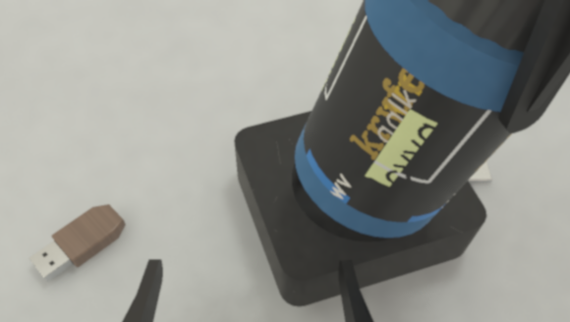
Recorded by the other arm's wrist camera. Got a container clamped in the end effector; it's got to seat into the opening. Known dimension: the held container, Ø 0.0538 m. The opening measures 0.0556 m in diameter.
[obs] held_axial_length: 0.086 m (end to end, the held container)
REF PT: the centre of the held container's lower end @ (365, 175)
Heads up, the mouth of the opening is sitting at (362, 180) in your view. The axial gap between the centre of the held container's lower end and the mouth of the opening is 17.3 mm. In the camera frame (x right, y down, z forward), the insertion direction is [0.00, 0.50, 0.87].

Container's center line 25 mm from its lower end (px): (398, 126)
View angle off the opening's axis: 37°
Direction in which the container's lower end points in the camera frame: [-0.27, 0.52, 0.81]
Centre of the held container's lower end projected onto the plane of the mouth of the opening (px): (358, 202)
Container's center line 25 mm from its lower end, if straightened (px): (377, 128)
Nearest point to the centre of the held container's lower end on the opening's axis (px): (369, 152)

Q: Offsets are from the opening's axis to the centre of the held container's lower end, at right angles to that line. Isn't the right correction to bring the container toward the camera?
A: No

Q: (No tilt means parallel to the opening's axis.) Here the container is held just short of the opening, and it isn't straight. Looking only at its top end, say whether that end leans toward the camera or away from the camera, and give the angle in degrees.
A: Away from the camera, 8°

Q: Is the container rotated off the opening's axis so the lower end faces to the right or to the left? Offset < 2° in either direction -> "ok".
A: Left

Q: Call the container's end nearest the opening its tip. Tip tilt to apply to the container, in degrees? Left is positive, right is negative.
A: -14°
